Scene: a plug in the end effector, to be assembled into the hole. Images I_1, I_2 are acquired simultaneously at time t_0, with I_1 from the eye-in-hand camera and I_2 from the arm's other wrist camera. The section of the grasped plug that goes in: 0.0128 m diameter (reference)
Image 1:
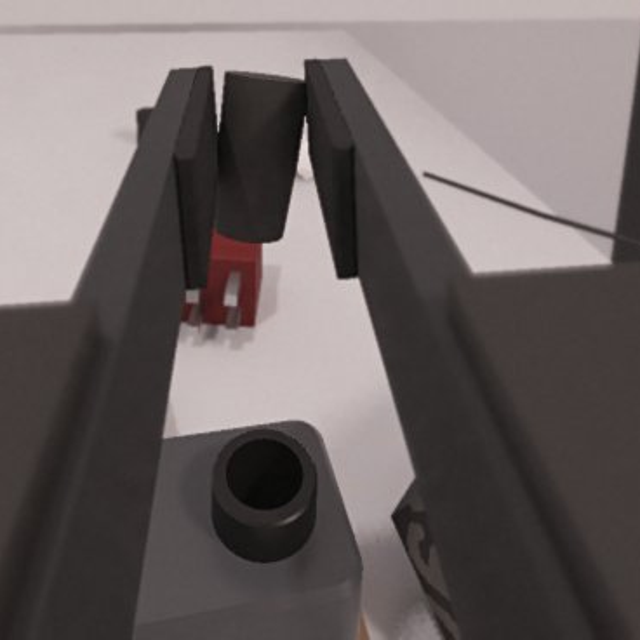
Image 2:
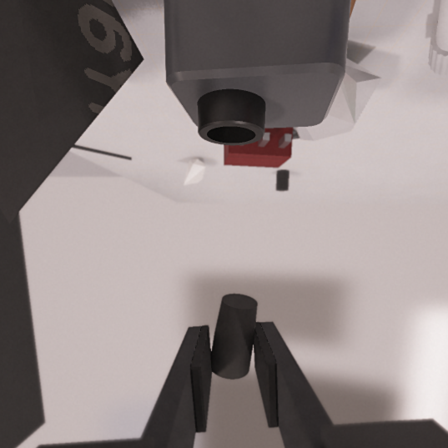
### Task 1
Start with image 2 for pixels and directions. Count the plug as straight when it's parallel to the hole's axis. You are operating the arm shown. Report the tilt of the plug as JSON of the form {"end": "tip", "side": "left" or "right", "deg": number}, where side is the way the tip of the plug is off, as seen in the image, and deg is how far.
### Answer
{"end": "tip", "side": "right", "deg": 7.0}
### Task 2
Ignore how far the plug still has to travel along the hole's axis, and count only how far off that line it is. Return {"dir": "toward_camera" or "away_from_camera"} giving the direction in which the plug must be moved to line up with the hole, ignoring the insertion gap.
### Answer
{"dir": "away_from_camera"}
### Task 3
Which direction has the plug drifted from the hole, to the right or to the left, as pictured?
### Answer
It has drifted to the right.
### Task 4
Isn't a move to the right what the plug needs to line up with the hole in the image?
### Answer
No
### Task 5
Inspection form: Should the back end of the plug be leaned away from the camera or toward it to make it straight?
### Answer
The back end should be leaned 12.6° toward the camera.
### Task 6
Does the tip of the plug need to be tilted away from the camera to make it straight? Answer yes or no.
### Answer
yes
